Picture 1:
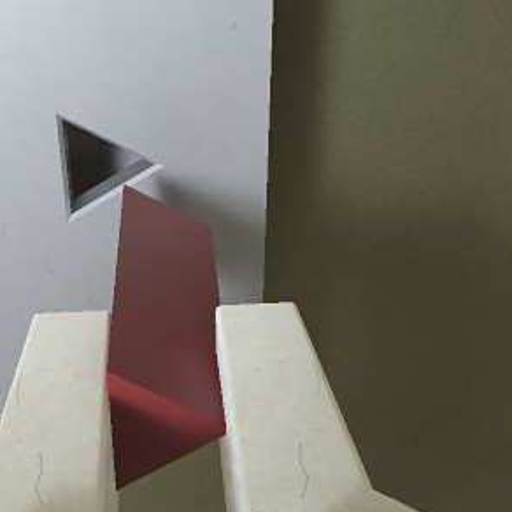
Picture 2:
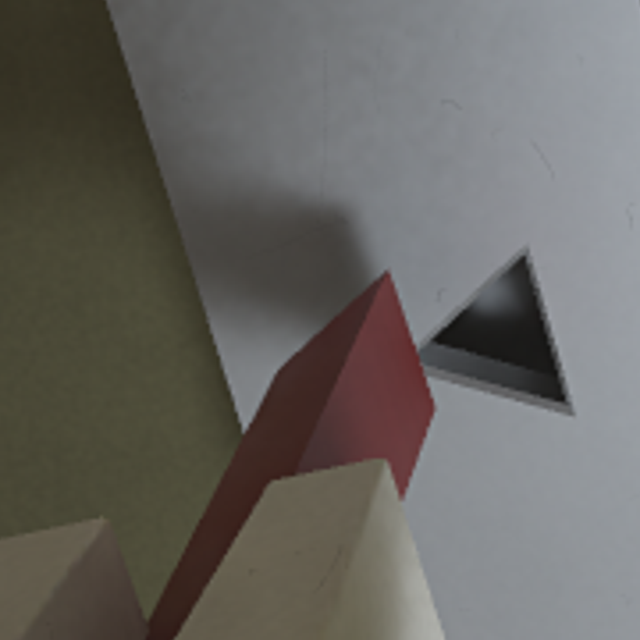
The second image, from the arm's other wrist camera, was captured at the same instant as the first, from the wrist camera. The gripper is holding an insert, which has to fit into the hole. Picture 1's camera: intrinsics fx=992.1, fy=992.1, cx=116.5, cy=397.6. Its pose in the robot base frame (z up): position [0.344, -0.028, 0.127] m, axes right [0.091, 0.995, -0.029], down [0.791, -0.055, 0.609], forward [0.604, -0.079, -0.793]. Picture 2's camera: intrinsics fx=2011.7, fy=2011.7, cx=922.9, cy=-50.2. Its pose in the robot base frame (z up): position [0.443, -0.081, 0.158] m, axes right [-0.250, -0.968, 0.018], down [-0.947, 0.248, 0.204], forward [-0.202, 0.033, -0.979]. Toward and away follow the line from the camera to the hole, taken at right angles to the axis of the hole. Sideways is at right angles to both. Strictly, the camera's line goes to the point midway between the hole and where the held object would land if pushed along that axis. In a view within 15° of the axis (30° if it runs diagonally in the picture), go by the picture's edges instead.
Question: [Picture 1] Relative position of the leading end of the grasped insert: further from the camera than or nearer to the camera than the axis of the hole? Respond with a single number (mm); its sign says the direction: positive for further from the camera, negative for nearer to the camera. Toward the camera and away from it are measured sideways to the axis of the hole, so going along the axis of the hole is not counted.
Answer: 3.6

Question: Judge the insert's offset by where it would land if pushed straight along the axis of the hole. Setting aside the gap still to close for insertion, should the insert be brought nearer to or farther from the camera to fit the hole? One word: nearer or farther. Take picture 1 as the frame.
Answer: nearer

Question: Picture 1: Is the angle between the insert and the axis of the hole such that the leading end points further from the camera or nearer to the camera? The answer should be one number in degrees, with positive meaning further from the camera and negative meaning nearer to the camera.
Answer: 6

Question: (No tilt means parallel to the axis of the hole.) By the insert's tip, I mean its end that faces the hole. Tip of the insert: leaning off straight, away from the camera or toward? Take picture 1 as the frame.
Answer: Away
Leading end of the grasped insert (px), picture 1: (154, 229)
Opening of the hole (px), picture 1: (95, 168)
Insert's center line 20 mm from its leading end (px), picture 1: (153, 306)
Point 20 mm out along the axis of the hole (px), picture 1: (86, 252)
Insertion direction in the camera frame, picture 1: [0.03, -0.61, 0.79]
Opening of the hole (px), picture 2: (498, 343)
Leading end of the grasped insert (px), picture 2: (367, 348)
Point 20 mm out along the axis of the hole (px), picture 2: (439, 466)
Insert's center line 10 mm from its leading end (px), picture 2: (334, 425)
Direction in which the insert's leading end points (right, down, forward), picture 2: [-0.04, -0.31, 0.95]
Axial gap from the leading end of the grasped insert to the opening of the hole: 7.4 mm
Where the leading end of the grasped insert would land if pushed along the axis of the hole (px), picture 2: (393, 308)
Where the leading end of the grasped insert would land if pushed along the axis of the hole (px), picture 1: (154, 200)
